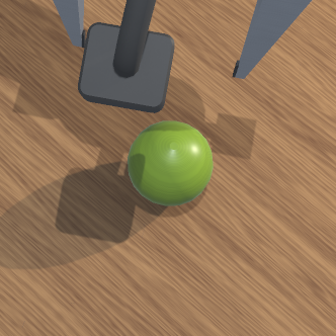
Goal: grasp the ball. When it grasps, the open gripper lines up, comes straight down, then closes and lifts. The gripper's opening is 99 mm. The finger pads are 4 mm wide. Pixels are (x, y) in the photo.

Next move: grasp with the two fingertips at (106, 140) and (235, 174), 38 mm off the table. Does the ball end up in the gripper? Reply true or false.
true
